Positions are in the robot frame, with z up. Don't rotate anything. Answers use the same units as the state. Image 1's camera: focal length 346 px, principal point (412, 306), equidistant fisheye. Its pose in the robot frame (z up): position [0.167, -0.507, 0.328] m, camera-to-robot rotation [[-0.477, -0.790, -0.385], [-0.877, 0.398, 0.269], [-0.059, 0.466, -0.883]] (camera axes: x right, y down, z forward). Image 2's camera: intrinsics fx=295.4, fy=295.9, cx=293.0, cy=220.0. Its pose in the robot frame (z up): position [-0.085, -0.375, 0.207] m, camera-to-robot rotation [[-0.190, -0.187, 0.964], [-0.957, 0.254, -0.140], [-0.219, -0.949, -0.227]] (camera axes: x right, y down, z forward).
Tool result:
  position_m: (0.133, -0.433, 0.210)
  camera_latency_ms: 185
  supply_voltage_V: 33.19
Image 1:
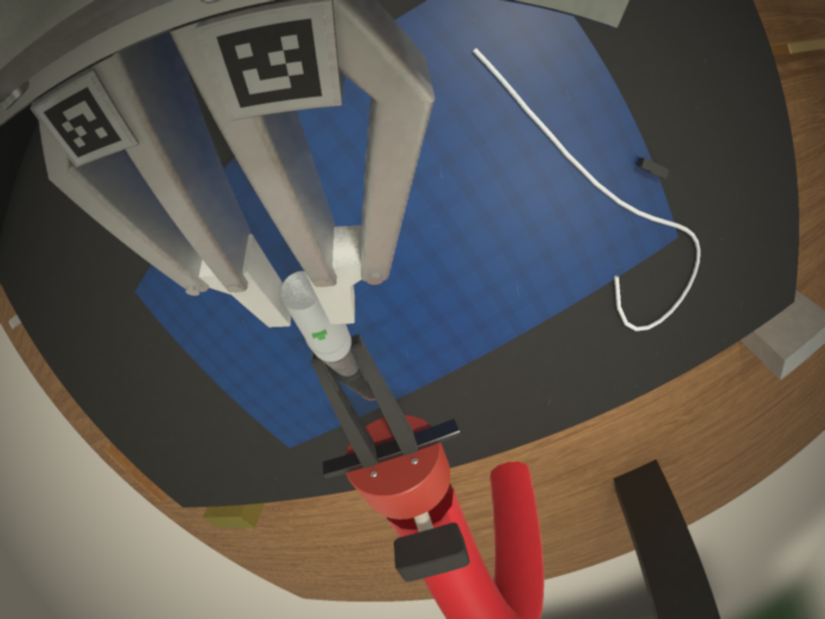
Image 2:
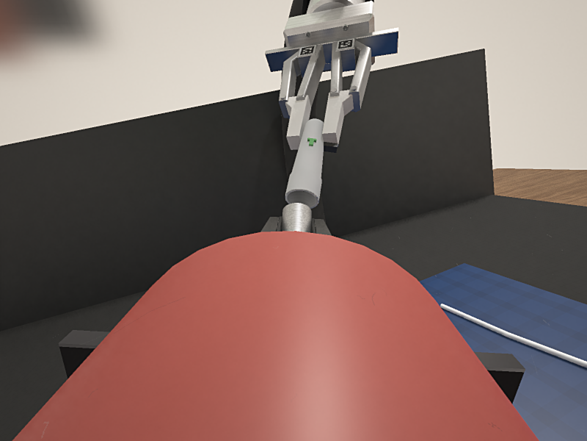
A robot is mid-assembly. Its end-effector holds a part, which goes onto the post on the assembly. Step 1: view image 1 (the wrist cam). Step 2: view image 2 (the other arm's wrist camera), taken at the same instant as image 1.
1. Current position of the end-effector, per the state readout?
(0.133, -0.433, 0.210)
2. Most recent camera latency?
185 ms
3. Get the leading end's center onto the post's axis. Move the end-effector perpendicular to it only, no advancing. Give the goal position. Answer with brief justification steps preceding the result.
Now at (0.133, -0.433, 0.210)
Move by (0.001, 0.002, 0.001)
x: 0.133 + 0.001 = 0.134
y: -0.433 + 0.002 = -0.431
z: 0.210 + 0.001 = 0.211
Final answer: (0.134, -0.431, 0.211)
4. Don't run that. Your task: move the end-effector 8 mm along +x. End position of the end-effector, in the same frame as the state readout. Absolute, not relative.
(0.141, -0.433, 0.210)
